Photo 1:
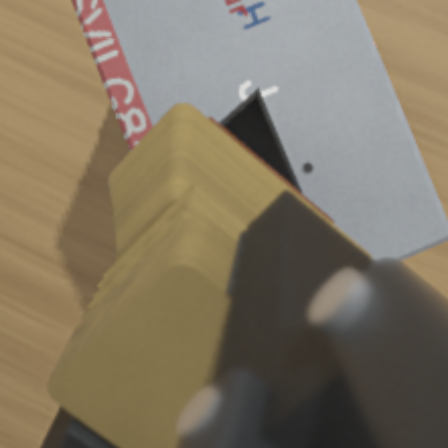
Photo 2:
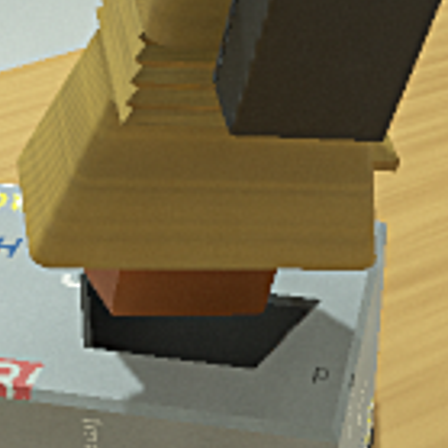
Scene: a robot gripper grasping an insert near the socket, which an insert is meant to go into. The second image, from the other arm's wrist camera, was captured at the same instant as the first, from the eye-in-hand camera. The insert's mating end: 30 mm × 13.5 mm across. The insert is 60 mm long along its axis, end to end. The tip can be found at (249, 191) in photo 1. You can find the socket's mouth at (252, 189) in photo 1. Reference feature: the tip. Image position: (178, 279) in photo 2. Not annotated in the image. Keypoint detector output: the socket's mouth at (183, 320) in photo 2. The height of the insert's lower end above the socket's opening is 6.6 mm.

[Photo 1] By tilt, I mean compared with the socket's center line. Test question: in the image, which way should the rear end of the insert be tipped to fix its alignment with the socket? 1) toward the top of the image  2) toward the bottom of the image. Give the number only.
1
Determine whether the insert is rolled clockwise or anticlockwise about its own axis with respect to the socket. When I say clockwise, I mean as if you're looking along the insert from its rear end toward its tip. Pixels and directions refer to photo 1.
anticlockwise
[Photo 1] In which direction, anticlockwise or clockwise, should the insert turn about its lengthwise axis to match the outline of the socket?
clockwise
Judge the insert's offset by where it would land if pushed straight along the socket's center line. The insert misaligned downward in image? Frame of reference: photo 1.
No
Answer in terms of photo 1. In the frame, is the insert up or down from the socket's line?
It's up from the line in the frame.
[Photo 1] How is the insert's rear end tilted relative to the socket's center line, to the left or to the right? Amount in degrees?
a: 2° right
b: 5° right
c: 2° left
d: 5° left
c
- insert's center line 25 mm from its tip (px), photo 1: (233, 258)
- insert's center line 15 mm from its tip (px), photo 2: (199, 197)
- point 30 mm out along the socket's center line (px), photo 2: (176, 124)
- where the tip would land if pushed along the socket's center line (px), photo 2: (179, 319)
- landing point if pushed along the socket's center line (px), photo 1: (251, 186)
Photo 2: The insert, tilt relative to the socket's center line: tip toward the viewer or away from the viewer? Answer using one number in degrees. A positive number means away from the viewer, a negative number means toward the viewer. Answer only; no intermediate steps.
12
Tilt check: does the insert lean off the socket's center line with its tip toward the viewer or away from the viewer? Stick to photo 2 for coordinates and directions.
away
